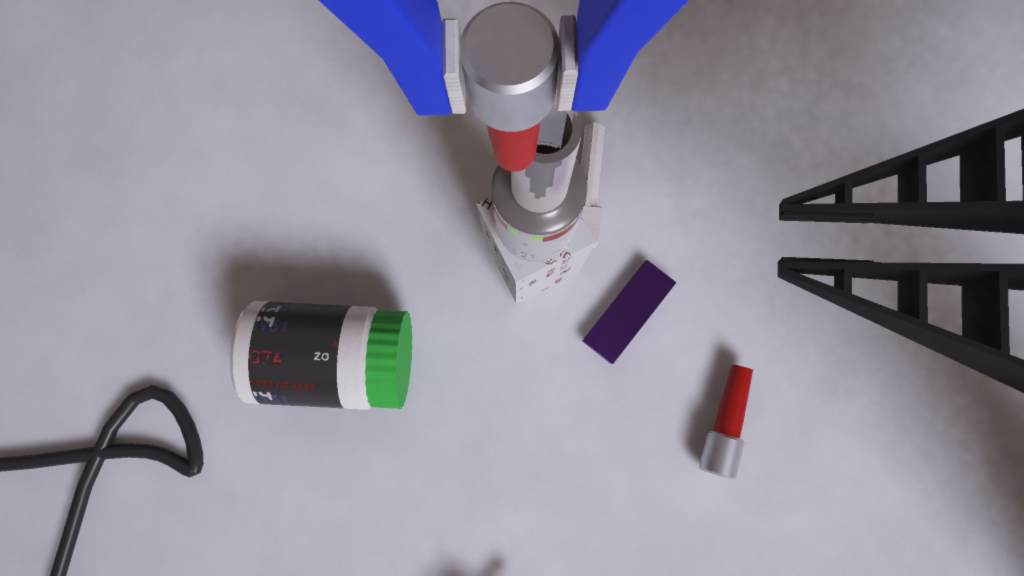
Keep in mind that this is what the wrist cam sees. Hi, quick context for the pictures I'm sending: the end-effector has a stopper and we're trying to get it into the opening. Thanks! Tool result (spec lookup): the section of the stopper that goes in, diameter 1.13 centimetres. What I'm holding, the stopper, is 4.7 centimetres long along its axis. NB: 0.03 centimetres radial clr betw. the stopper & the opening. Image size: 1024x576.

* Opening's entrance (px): (545, 128)
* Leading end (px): (514, 151)
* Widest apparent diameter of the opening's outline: 53 px
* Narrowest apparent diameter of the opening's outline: 51 px
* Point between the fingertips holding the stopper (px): (510, 86)
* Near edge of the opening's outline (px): (544, 153)
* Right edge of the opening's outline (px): (572, 129)
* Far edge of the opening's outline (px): (546, 102)
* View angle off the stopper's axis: 21°
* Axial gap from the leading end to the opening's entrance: 2 mm
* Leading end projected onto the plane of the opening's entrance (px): (514, 153)
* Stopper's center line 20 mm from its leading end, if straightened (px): (514, 118)
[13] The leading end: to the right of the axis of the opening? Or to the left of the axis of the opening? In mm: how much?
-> 7 mm left
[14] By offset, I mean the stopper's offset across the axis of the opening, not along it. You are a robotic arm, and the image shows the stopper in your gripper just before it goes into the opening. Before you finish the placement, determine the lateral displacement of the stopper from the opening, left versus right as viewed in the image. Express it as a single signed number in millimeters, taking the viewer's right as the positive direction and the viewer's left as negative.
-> -7 mm
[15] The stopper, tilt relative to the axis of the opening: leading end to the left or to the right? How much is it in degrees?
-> 1° right
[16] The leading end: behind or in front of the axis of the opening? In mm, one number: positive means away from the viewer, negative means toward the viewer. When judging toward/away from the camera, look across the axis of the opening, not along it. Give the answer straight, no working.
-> -6
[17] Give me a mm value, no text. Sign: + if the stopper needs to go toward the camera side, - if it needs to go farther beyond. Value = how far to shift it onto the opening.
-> -6
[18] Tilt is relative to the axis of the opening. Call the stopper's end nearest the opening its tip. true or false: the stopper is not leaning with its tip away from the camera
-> true
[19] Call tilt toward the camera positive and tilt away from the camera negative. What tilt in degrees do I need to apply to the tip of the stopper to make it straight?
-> -2°
